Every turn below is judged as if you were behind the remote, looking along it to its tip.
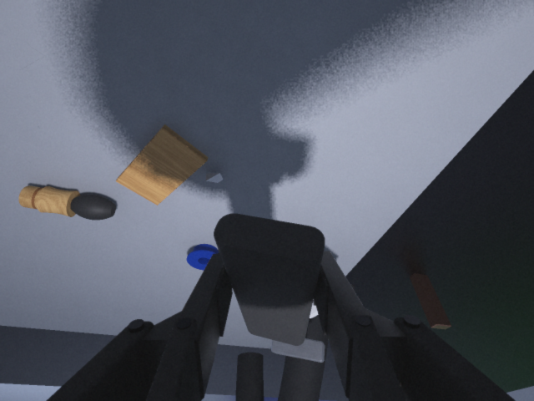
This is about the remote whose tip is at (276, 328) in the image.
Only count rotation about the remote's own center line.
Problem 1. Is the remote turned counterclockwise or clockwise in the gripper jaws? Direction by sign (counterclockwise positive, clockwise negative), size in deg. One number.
-15
